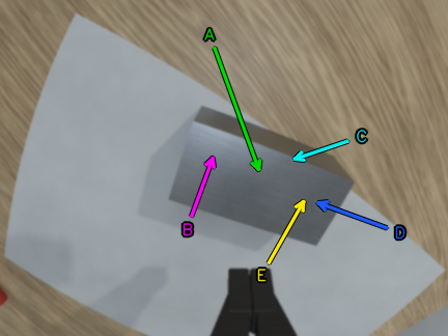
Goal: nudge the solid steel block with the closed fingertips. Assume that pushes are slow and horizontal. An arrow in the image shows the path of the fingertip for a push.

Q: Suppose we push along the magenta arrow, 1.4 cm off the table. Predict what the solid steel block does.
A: It slides, and turns clockwise by about 30° (seen from above).
